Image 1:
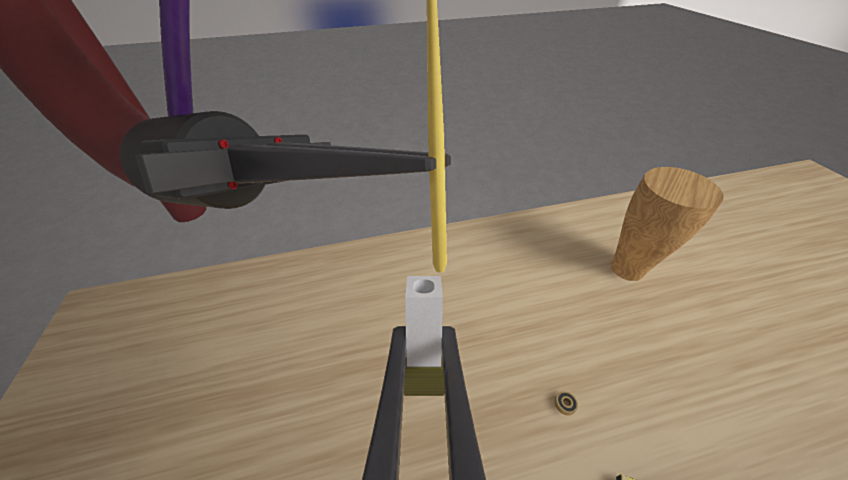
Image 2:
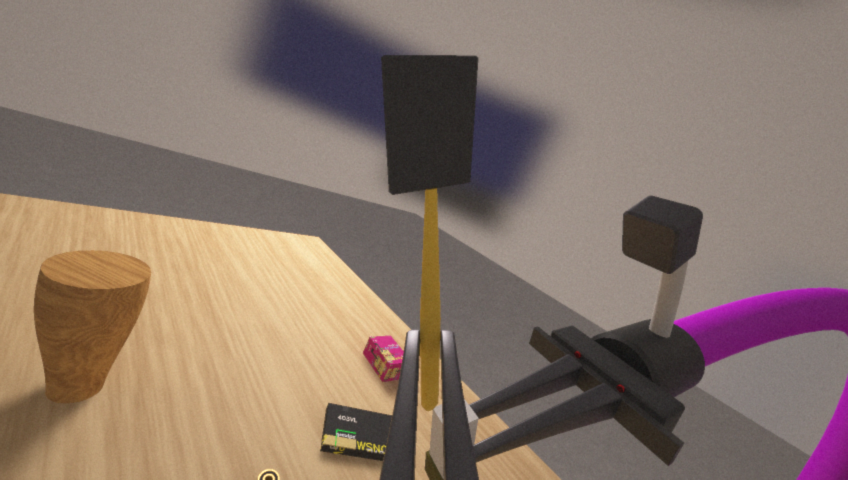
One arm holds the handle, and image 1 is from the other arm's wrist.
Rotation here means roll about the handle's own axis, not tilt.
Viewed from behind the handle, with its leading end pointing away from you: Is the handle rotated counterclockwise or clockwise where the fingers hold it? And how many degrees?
Counterclockwise, 26°
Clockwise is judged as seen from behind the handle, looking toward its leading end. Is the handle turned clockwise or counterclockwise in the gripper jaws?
Counterclockwise
